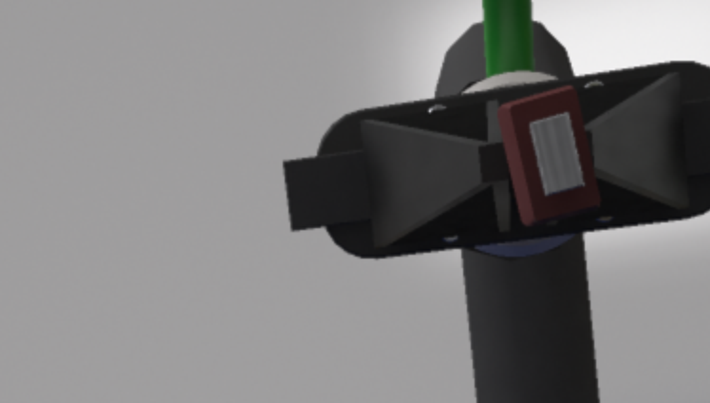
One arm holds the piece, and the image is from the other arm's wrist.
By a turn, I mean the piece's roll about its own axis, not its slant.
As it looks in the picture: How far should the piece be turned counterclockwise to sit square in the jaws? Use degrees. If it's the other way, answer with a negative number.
-7

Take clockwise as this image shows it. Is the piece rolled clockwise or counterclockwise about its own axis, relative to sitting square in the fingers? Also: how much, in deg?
7 degrees counterclockwise

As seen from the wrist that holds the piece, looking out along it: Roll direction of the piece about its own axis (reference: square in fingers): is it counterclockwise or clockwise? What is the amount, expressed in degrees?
7 degrees clockwise

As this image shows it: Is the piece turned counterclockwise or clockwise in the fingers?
counterclockwise
